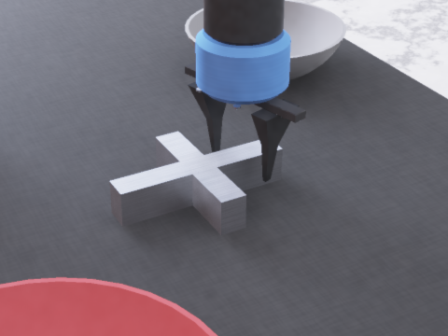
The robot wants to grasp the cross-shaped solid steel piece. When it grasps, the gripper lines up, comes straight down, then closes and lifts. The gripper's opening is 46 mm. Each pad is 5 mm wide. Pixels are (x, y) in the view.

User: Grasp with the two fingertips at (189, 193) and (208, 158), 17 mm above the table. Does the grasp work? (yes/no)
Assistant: yes
